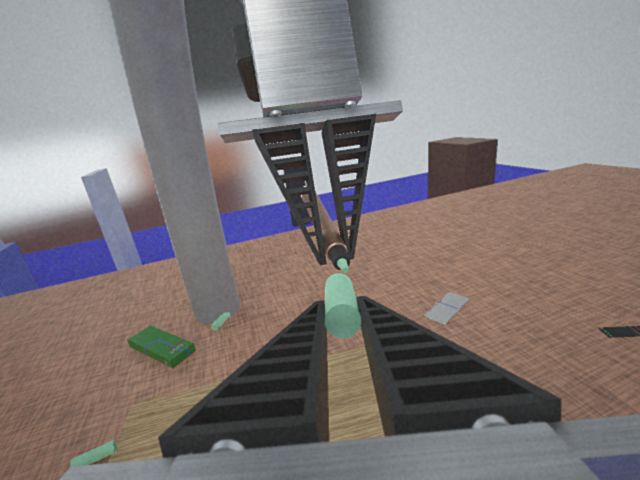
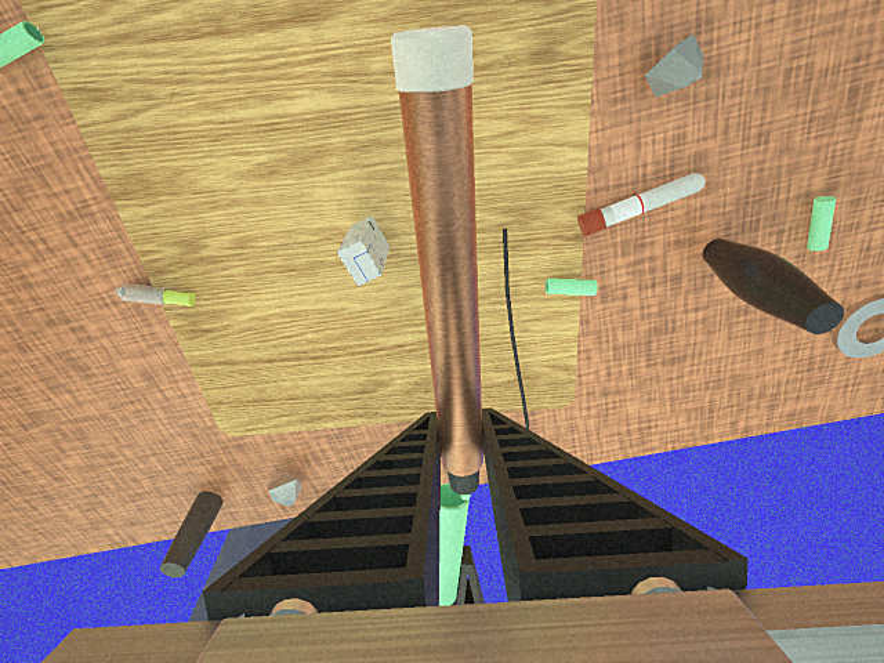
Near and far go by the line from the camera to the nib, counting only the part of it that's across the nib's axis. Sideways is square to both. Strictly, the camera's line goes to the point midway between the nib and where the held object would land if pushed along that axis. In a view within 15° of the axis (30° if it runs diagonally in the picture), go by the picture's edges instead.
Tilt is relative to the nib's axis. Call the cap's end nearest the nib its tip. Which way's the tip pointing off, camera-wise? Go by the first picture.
Away from the camera.

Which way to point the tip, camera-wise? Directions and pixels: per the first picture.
Toward the camera.

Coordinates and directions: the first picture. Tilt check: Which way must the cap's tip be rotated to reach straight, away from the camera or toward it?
The tip must be rotated 20.7° toward the camera.

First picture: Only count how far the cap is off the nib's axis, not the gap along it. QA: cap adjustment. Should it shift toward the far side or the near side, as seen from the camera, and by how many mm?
Near side, 2.4 mm

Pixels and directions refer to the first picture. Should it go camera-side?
Yes.

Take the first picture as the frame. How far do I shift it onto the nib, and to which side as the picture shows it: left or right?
5.3 mm to the right

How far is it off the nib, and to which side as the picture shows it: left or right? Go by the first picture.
5.3 mm to the left

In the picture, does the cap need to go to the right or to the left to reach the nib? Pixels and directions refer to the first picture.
It needs to go to the right.

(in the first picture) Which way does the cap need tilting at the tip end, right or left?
Left
